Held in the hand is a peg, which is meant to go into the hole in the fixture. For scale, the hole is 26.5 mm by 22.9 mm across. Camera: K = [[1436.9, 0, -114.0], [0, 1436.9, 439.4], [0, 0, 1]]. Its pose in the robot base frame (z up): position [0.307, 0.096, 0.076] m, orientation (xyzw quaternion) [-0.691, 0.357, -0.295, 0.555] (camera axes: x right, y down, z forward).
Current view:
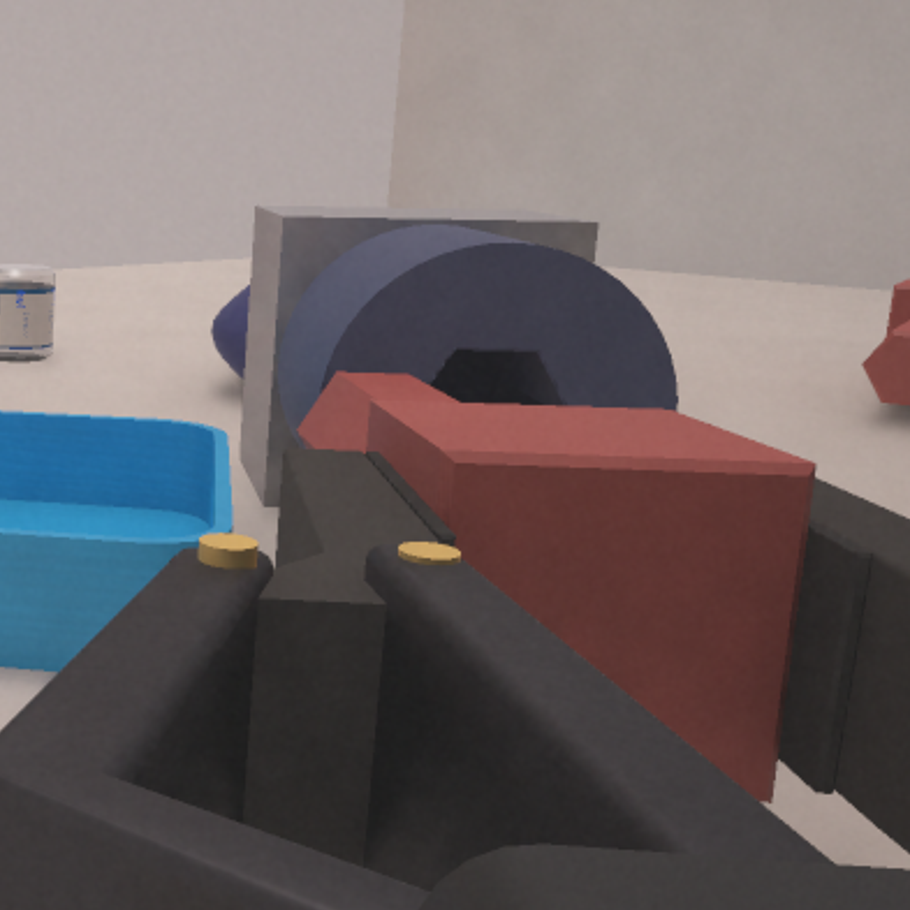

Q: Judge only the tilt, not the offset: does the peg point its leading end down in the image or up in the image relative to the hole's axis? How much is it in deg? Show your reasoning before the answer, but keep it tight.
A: Leading end at [366, 431]
50 mm back along its center line: [442, 493]
If it were straight, that would be at [439, 505]
The difference has a component of 12.6 px up in the image
At about 7.24 px/mm, that's 12.6 / 7.24 = 1.7 mm
Its back end leans asin(1.7 / 50) = 2° that way, so its leading end points down in the image
Answer: 2° down

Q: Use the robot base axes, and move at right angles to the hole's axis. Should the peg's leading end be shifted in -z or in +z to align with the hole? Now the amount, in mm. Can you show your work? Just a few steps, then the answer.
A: Move right ≈ 21.3 mm, along [0.46, -0.89, 0.01]
Move down in the image ≈ -1.7 mm, along [0.01, -0.01, -1.00]
z: 21.3 × 0.01 + -1.7 × -1.0 = 1.9 mm
Answer: 1.9 mm +z

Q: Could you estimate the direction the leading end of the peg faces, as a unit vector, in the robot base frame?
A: [0.88, 0.47, -0.03]

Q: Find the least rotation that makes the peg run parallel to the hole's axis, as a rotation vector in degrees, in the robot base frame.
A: [1, -2, 0]

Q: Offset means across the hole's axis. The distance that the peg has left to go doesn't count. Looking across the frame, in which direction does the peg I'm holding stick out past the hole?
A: To the left.

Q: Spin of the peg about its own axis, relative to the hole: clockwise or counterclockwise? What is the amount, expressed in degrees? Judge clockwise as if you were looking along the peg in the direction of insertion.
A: 0°

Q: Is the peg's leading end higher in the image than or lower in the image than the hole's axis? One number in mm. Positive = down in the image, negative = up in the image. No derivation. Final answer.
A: 1.7

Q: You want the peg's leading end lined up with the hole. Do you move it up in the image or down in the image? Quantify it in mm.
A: 1.7 mm up
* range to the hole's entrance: 26.5 cm
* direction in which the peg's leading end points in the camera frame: [0.12, -0.17, 0.98]
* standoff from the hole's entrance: 5.6 mm
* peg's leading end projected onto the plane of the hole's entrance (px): [359, 424]
